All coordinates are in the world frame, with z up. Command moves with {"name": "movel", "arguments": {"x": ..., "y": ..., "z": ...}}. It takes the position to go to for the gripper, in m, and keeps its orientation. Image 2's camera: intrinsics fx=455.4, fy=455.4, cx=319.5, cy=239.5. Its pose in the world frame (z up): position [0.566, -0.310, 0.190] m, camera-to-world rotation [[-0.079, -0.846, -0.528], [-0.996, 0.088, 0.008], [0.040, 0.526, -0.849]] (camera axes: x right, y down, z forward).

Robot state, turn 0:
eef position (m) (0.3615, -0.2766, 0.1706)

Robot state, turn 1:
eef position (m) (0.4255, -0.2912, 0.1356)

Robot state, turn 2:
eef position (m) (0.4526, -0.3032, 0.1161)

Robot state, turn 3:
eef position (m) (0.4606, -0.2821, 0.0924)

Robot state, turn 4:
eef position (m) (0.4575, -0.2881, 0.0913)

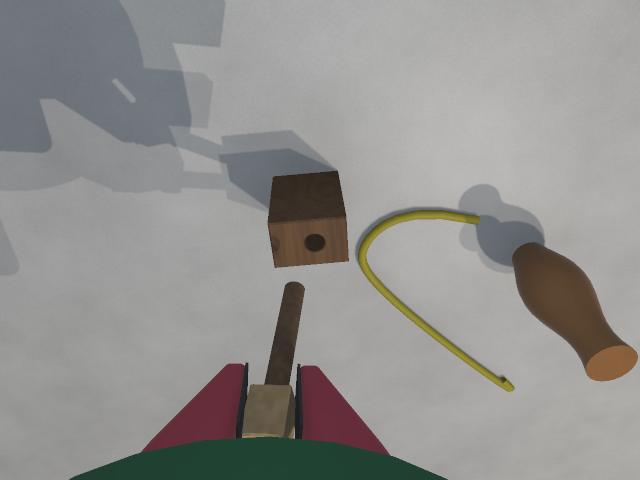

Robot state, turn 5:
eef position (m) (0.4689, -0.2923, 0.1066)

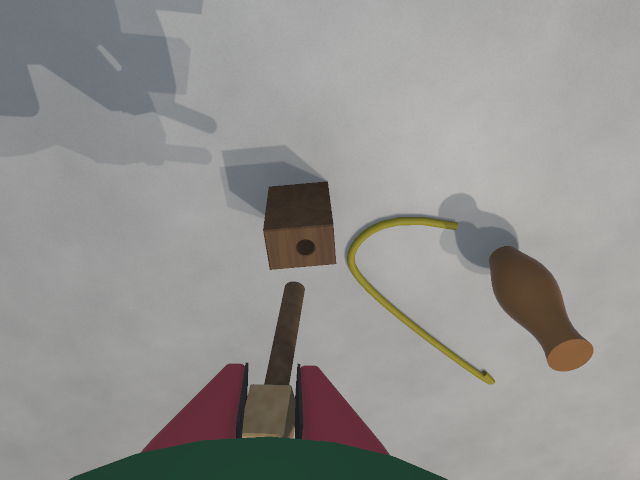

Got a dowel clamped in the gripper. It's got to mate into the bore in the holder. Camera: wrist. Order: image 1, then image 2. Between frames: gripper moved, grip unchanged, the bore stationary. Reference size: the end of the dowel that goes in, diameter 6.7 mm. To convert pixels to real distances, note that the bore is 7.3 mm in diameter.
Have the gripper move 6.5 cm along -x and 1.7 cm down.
{"name": "movel", "arguments": {"x": 0.4039, "y": -0.2923, "z": 0.0896}}

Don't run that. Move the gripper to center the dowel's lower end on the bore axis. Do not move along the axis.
{"name": "movel", "arguments": {"x": 0.4639, "y": -0.2956, "z": 0.1066}}

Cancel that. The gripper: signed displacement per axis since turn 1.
(0.0434, -0.0011, -0.0290)
